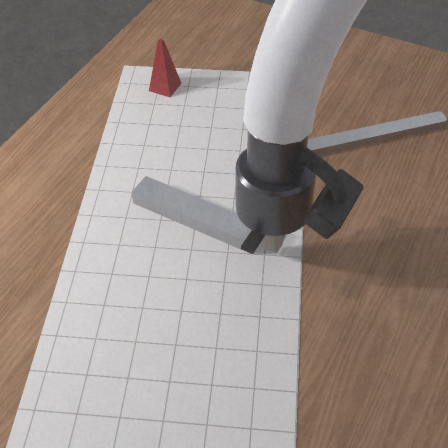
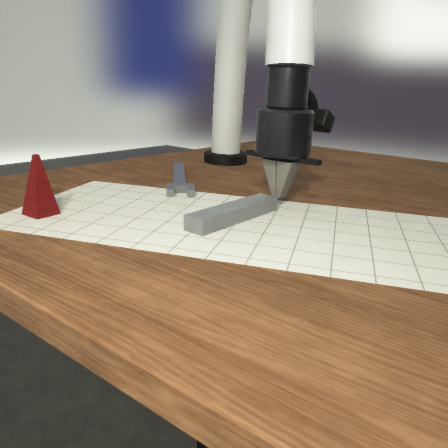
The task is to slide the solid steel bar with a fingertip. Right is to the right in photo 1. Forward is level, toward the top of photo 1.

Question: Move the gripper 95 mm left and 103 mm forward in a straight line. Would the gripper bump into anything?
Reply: Yes
